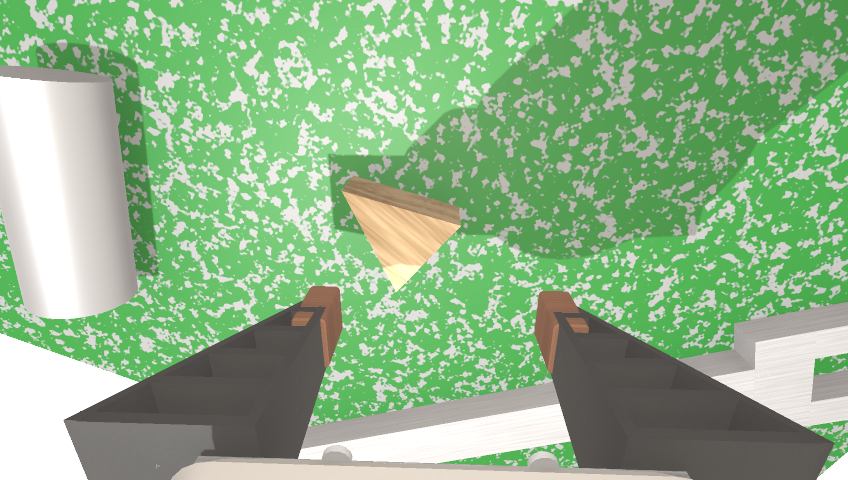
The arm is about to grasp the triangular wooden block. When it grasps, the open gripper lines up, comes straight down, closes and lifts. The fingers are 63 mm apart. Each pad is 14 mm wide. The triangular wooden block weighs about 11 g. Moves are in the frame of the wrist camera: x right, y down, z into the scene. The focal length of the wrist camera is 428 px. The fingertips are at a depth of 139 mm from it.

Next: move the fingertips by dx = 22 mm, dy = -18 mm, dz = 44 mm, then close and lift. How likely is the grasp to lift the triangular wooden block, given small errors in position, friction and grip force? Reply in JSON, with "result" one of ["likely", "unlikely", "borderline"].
{"result": "unlikely"}

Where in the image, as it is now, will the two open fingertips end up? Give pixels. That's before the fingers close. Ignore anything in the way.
(412, 250) and (560, 252)

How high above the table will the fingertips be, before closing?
7 mm

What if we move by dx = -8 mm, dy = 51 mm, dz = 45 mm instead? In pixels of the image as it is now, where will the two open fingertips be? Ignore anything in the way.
(343, 411) and (490, 415)

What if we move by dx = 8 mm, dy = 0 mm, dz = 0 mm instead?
(367, 308) and (562, 312)

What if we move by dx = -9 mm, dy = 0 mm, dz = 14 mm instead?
(323, 302) and (500, 306)

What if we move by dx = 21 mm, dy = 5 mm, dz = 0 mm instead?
(405, 323) and (600, 328)
